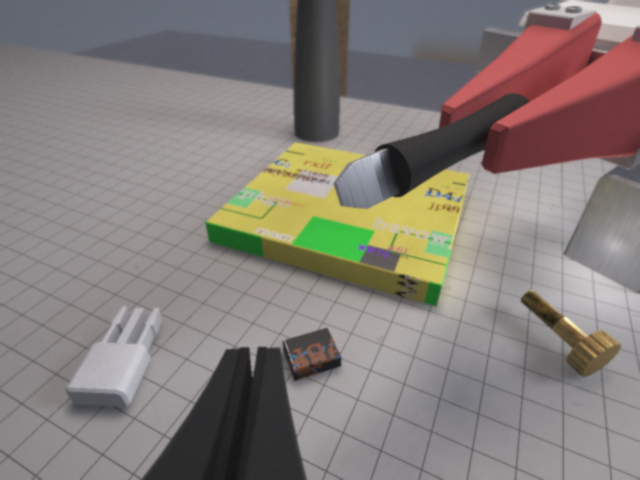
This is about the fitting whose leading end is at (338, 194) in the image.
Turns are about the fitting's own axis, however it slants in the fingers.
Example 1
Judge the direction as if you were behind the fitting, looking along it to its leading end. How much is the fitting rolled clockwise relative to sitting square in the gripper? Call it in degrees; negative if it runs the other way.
+27

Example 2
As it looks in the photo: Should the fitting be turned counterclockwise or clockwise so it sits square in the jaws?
clockwise

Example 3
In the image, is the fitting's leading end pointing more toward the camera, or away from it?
toward

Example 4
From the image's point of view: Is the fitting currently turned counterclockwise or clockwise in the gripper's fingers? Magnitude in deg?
counterclockwise, 27°

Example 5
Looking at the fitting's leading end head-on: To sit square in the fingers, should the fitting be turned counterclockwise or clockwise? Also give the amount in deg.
clockwise, 27°
